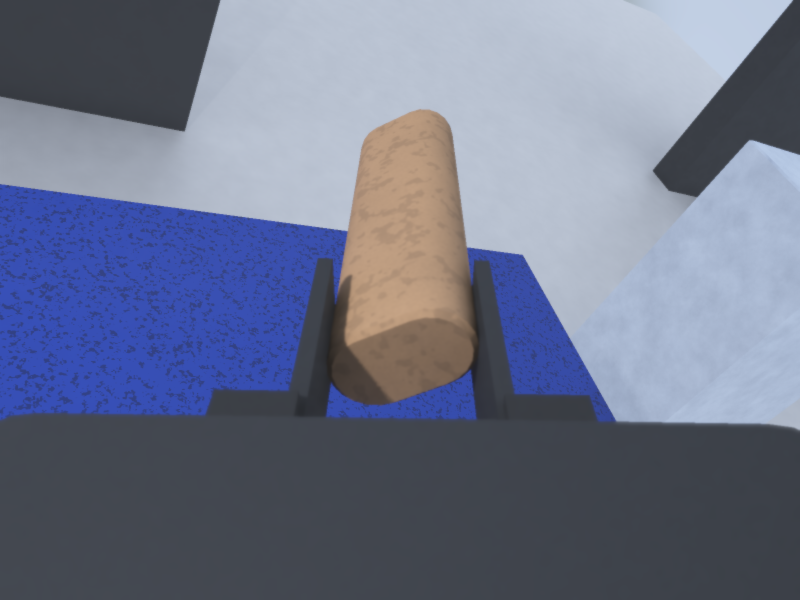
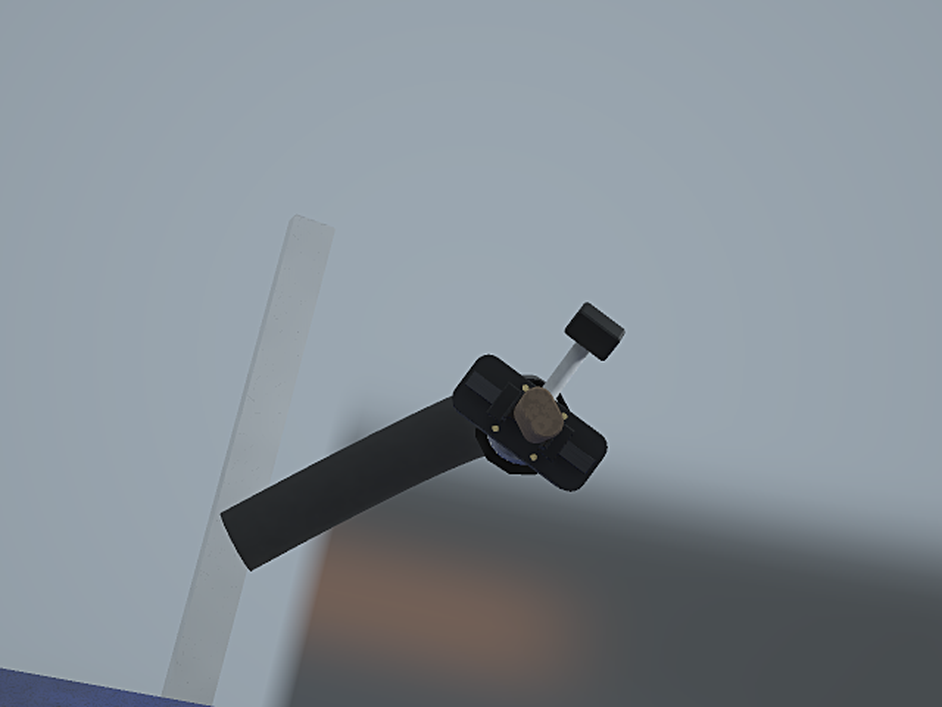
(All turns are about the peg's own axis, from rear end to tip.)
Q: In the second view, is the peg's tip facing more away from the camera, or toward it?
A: toward

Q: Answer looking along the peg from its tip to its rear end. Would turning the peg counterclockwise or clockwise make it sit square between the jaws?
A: counterclockwise
